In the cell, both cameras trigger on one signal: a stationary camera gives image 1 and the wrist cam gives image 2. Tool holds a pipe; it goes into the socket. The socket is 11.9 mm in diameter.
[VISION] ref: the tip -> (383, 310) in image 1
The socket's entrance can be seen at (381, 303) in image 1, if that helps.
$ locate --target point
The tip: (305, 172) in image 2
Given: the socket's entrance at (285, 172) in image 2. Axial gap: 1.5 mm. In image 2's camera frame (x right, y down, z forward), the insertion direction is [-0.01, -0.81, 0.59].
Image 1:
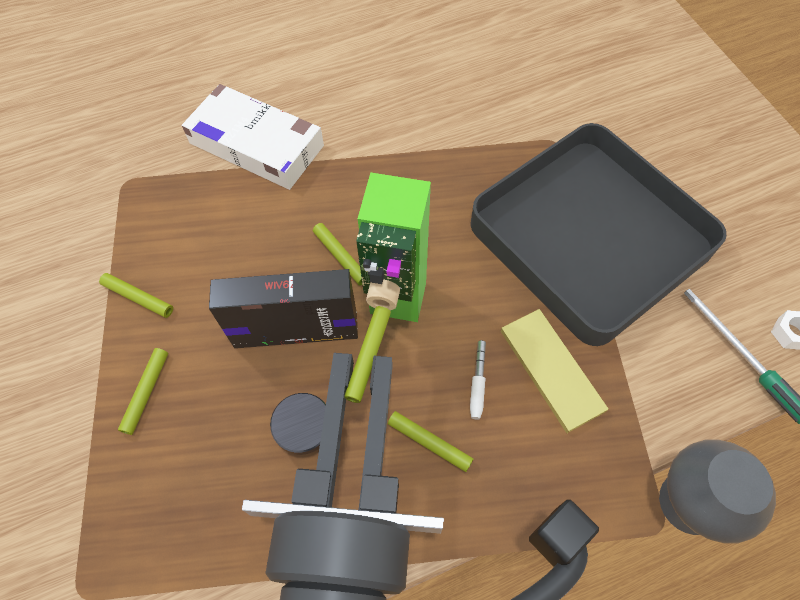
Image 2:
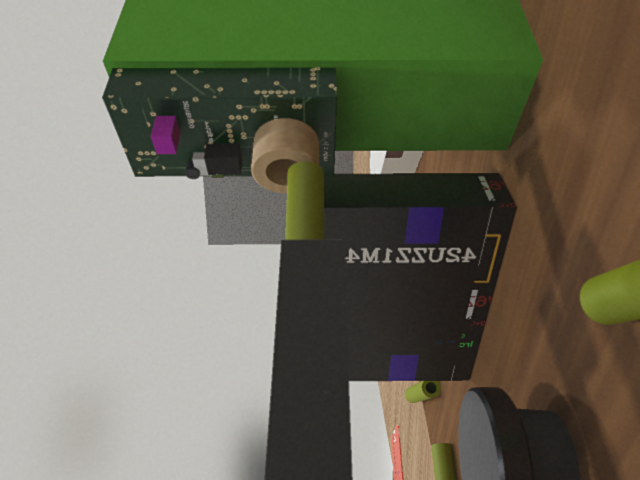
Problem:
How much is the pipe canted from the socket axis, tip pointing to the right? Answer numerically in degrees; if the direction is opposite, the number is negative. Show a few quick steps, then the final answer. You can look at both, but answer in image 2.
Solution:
Tip at (305, 172)
20 mm back along its center line: (305, 229)
If it were straight, that would be at (305, 226)
The difference has a component of 0.1 px to the right
At about 3.59 px/mm, that's 0.1 / 3.59 = 0.0 mm
Its back end leans asin(0.0 / 20) = 0° that way
=> 0
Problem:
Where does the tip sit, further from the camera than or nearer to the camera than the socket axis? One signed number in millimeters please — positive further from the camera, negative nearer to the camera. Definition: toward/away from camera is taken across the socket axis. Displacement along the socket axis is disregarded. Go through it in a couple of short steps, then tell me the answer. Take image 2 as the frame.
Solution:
Image 2: tip at (305, 172), socket at (285, 172)
Image 1: tip at (383, 310), socket at (381, 303)
Let g be the gap along the axis, d the offset away from image 2's camera, and s the offset to the right in image 2
s ≈ 6.2 mm
In image 2 it looks -0.2 mm out along the axis: 0.74 g + 0.68 d - 0.02 s = -0.2
In image 1 it looks 2.4 mm across the axis (right is positive): -1.0 d + 0.09 s = 2.4
Solving: g = 1.6 mm, d = -1.8 mm
=> -1.8
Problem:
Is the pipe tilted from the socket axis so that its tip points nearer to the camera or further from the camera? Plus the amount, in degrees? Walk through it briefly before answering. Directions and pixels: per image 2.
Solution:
Tip at (305, 172)
20 mm back along its center line: (305, 229)
If it were straight, that would be at (305, 226)
The difference has a component of 3.8 px further from the camera
At about 2.14 px/mm, that's 3.8 / 2.14 = 1.8 mm
Its back end leans asin(1.8 / 20) = 5° that way, so its tip points nearer to the camera
=> 5° nearer
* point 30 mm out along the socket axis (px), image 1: (371, 344)
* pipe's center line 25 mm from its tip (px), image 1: (371, 343)
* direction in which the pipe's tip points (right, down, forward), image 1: [0.29, -0.86, 0.43]
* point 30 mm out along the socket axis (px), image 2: (281, 254)
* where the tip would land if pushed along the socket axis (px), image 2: (305, 169)
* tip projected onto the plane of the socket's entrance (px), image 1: (383, 308)
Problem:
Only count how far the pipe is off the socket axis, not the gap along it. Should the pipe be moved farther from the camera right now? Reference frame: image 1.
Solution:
No
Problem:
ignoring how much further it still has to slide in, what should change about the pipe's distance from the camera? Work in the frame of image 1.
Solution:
make it closer
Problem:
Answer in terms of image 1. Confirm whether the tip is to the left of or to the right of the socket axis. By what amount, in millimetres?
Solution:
2.4 mm right
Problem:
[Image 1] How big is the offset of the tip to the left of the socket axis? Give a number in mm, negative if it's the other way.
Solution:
-2.4
